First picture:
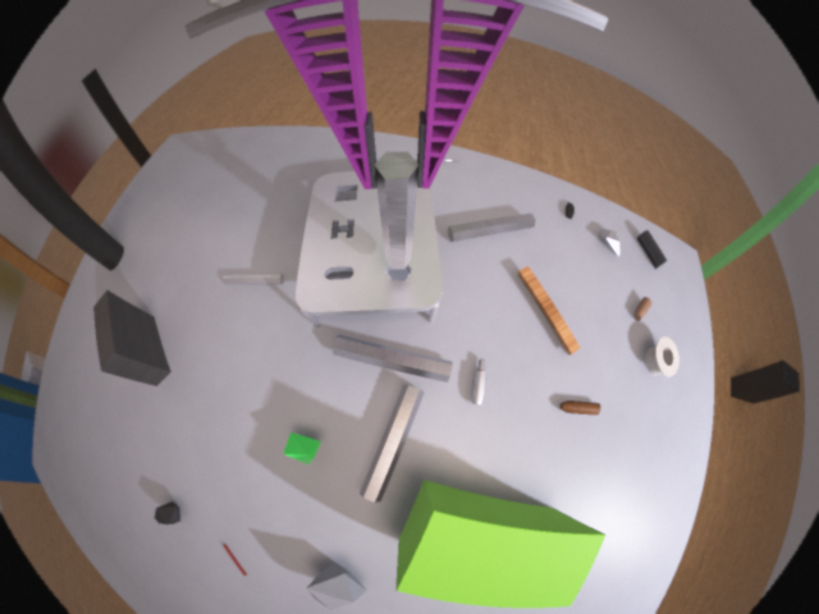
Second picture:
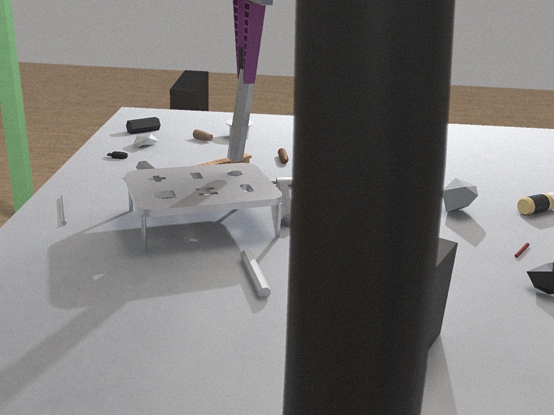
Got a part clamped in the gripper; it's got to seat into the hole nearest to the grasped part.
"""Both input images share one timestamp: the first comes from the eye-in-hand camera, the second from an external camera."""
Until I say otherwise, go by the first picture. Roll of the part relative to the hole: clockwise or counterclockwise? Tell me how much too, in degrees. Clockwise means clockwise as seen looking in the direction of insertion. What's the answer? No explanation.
Clockwise, 2°
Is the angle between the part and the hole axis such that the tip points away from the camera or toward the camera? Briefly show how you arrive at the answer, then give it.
Tip at (398, 258)
50 mm back along its center line: (397, 222)
If it were straight, that would be at (396, 213)
The difference has a component of 8.7 px toward the camera
At about 1.36 px/mm, that's 8.7 / 1.36 = 6.4 mm
Its back end leans asin(6.4 / 50) = 7° that way, so its tip points away from the camera
Final answer: Away
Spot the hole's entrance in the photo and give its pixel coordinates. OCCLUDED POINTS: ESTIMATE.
(398, 270)
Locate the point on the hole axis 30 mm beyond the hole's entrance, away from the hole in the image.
(397, 248)
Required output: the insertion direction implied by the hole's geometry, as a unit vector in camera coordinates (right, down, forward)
[-0.01, 0.37, 0.93]
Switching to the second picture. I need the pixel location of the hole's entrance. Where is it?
(234, 173)
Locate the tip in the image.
(234, 158)
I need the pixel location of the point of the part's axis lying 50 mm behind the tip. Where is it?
(241, 114)
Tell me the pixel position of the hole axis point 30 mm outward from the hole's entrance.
(235, 147)
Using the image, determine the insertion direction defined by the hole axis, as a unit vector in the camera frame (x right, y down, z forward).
[-0.05, 0.92, 0.39]
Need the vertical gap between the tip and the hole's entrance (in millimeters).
16.9 mm
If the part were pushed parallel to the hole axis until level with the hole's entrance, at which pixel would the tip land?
(234, 173)
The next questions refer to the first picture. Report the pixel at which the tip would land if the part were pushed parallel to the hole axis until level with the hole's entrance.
(398, 270)
